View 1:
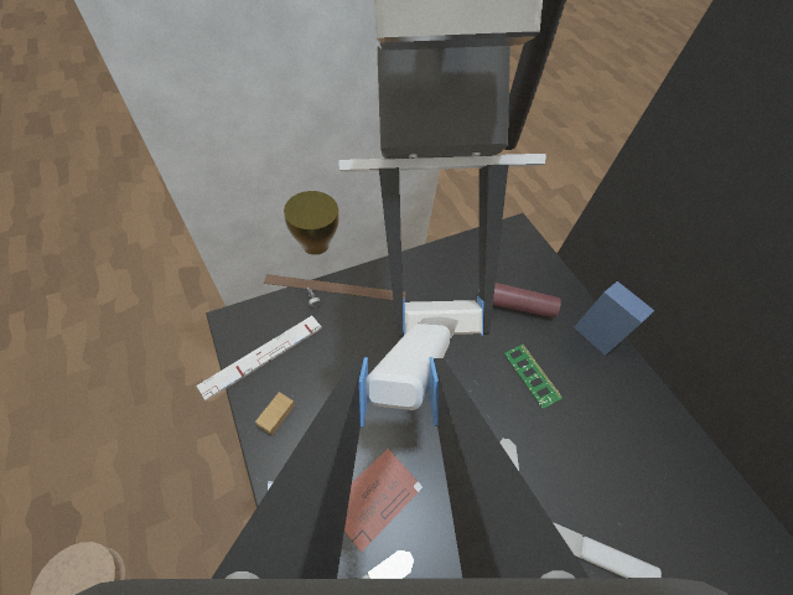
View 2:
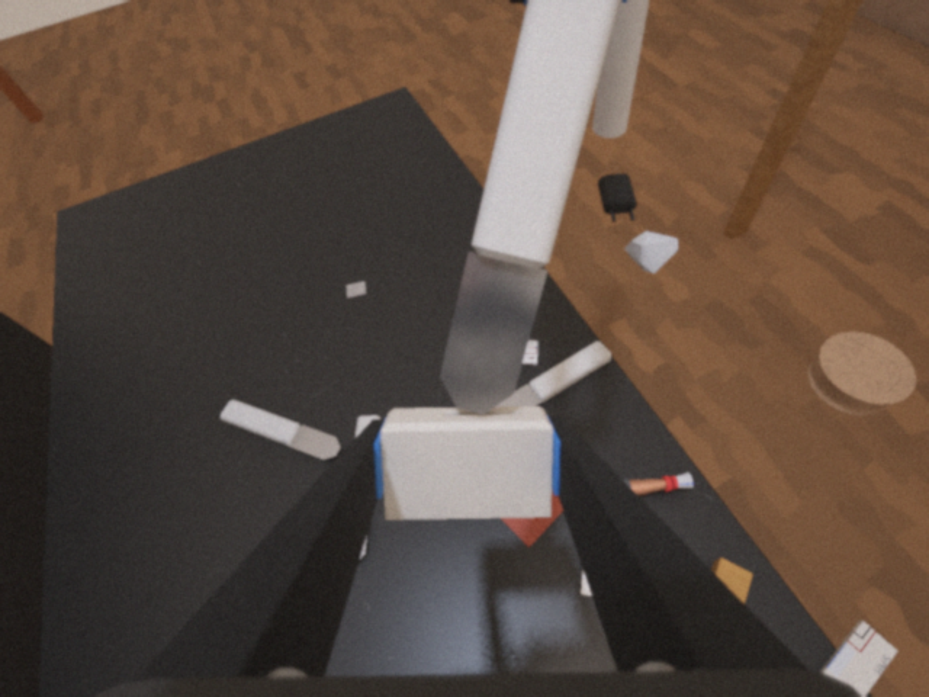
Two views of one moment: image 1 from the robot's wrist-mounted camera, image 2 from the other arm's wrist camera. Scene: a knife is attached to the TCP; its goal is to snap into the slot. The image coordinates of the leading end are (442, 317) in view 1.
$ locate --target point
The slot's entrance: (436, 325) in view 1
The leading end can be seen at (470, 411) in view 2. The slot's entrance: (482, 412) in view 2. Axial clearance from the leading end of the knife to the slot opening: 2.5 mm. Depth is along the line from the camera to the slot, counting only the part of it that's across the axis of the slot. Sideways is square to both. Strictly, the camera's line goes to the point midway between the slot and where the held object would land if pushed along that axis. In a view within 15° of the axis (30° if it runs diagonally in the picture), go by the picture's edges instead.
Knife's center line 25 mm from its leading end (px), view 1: (436, 327)
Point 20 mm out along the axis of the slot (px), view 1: (439, 334)
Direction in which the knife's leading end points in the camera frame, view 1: [0.25, -0.17, 0.95]
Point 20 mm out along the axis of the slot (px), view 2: (481, 345)
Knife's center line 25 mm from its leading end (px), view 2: (491, 325)
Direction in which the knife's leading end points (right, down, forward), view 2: [-0.23, 0.94, 0.24]
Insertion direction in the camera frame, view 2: [0.02, 0.98, 0.22]
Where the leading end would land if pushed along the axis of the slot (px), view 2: (470, 419)
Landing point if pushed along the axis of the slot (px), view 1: (442, 316)

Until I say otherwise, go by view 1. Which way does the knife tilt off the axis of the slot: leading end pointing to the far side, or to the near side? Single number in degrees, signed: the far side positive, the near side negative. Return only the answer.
7

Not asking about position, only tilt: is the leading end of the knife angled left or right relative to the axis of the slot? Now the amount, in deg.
13 degrees right

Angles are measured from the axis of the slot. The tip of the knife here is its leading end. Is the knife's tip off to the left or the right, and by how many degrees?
The right, 13°

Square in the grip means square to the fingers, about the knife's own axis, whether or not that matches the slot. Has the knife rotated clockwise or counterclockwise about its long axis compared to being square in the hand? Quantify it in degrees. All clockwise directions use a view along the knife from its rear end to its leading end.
1 degree clockwise

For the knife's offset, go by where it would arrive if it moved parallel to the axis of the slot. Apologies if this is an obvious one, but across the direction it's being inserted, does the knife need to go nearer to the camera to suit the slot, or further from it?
further

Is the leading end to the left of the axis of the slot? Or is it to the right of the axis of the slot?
Right

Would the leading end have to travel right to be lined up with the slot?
No

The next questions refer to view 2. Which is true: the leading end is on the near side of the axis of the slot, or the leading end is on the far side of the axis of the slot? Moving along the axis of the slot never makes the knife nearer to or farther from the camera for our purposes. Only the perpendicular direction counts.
Near side

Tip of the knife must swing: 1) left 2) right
2

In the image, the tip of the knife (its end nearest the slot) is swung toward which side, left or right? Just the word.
left
